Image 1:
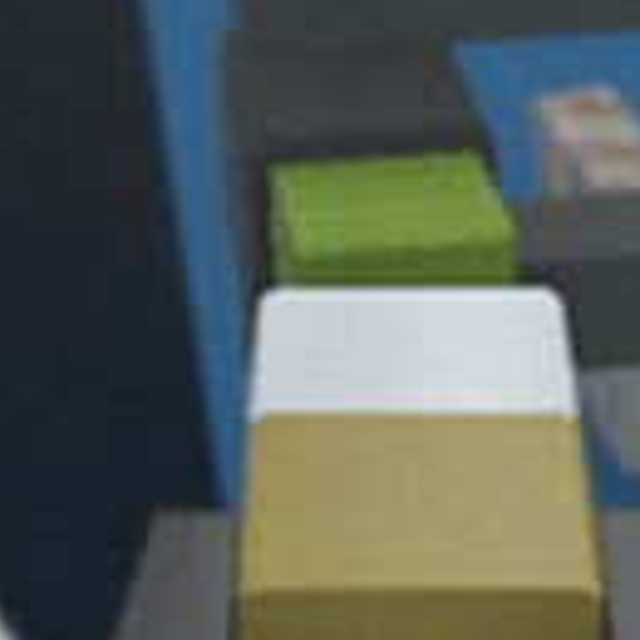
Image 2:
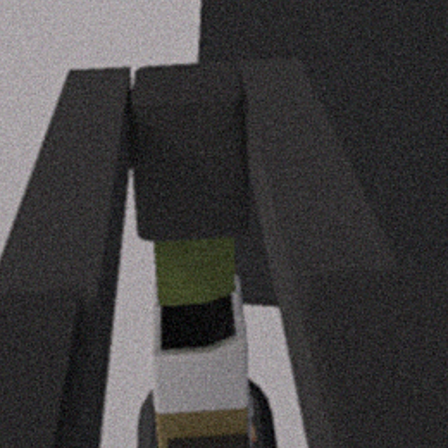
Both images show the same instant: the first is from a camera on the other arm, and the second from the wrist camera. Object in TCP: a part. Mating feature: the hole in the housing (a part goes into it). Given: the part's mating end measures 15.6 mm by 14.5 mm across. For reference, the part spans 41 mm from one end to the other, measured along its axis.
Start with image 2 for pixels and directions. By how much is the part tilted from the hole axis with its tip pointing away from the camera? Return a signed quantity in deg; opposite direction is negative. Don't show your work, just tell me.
-9
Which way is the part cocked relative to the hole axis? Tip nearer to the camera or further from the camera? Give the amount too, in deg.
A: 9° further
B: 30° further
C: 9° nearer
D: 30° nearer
C
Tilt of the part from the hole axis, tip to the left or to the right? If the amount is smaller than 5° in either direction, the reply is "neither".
neither
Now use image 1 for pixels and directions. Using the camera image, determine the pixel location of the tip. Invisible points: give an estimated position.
[407, 336]
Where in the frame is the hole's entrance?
[408, 410]
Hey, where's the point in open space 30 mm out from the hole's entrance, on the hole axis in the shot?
[403, 215]
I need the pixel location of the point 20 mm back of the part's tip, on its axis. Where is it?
[362, 214]
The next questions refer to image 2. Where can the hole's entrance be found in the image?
[197, 314]
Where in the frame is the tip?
[196, 276]
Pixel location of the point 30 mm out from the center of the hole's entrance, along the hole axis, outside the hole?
[191, 198]
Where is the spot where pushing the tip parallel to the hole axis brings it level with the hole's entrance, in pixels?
[197, 314]
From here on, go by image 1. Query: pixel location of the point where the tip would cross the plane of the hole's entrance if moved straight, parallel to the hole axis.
[409, 411]
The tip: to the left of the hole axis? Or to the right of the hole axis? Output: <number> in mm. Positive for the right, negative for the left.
0.0
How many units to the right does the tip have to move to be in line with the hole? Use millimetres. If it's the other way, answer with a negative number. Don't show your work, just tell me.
0.0
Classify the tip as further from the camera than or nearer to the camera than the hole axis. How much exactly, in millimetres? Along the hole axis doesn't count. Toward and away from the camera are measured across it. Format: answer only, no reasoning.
0.1 mm further
